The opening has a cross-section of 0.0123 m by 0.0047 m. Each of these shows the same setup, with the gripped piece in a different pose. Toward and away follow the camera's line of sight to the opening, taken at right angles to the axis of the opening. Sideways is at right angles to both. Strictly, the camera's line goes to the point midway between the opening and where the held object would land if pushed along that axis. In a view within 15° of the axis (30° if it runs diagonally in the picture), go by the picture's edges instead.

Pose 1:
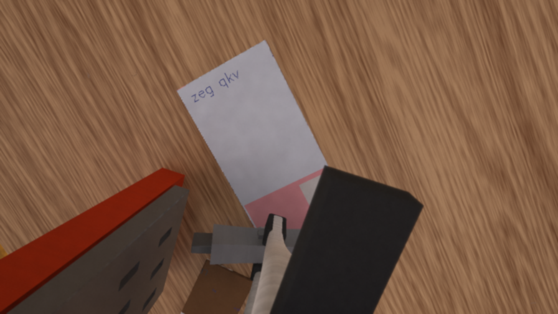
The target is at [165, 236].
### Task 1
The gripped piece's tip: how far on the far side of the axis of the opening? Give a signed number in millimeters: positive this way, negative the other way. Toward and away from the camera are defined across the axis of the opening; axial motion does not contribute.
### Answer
3.7
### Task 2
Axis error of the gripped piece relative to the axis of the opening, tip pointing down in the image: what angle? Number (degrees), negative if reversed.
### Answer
16
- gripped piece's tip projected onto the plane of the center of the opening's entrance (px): [168, 234]
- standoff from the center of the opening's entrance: 11.3 mm

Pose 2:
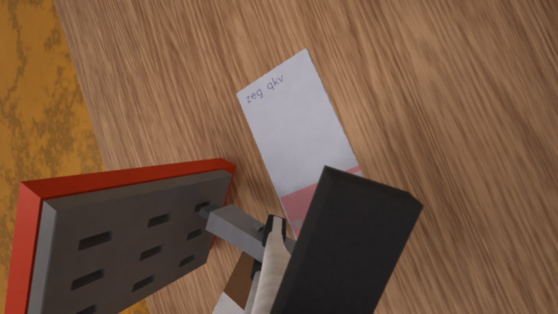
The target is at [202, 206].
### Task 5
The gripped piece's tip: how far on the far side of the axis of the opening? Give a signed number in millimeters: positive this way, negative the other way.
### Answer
0.0
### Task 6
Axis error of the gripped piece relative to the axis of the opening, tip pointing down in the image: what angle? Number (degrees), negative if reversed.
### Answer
0
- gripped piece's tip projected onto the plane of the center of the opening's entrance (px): [202, 206]
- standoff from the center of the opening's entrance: 2.9 mm

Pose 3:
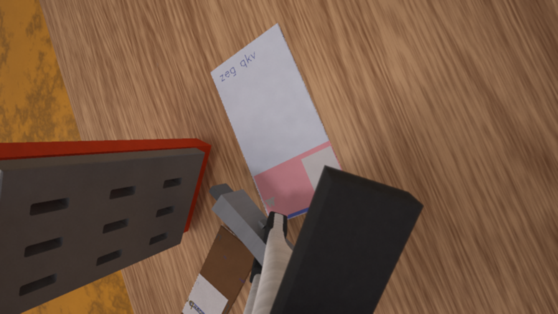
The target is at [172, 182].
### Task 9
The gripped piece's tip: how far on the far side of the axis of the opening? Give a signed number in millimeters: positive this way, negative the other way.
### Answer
4.9
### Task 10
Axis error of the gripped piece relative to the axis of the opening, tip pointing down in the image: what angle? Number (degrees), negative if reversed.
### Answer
-17
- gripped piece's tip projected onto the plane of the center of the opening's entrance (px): [187, 170]
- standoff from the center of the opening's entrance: 21.5 mm

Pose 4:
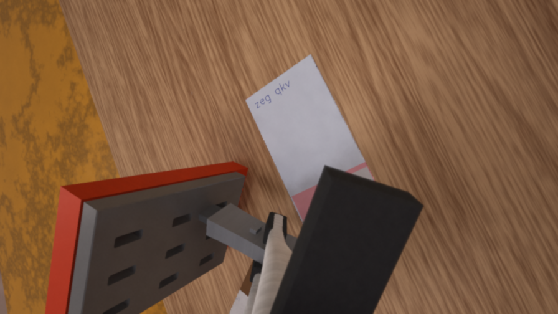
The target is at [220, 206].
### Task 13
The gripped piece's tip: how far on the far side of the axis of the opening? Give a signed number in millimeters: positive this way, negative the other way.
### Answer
-10.0
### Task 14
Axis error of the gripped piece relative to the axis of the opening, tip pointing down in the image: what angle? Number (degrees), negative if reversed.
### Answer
0
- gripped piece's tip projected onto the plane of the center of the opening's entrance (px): [206, 211]
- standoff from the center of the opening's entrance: 0.1 mm

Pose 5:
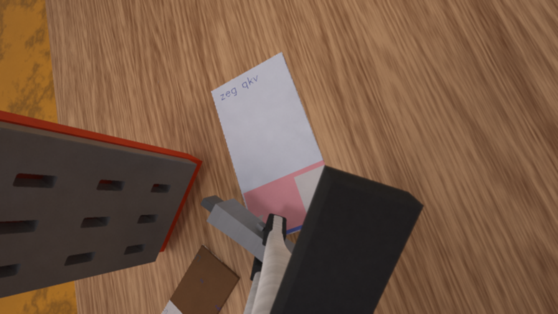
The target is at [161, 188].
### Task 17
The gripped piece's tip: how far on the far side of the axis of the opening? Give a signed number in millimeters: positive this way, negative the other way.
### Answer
9.0
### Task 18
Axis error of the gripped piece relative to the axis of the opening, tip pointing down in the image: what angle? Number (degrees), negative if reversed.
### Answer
-6
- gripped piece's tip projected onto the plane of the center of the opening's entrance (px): [178, 182]
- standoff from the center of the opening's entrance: 21.1 mm

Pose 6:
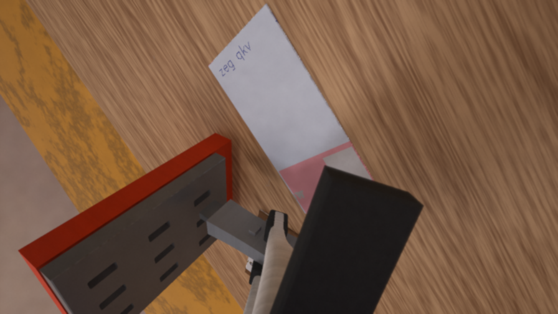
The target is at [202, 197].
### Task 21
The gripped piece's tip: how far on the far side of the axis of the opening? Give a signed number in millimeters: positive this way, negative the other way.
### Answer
-2.2
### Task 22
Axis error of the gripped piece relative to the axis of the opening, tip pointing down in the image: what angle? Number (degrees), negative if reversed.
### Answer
0
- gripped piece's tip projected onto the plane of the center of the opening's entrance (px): [196, 202]
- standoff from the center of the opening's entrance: 7.3 mm

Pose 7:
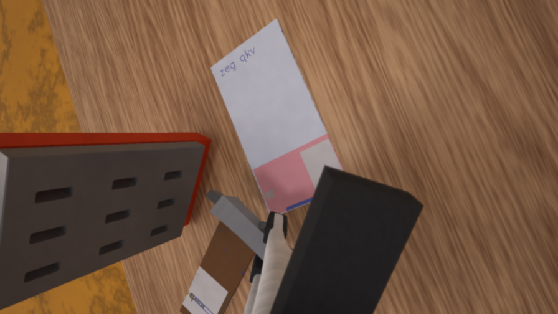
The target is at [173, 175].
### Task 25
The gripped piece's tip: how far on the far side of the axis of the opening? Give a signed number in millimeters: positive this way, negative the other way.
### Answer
3.8
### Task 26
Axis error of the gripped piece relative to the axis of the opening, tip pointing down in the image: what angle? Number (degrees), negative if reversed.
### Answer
-12
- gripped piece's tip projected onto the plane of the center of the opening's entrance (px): [179, 174]
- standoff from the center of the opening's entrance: 24.0 mm

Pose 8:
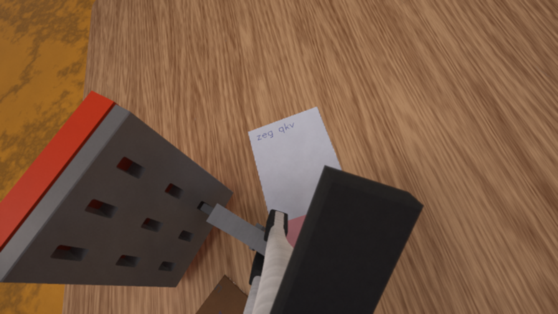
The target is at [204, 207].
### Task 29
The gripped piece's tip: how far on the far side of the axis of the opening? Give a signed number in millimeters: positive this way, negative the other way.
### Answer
0.0
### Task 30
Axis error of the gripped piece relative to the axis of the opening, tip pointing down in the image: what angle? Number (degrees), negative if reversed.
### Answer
0
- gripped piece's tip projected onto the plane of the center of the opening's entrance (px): [204, 207]
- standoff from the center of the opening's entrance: 1.8 mm
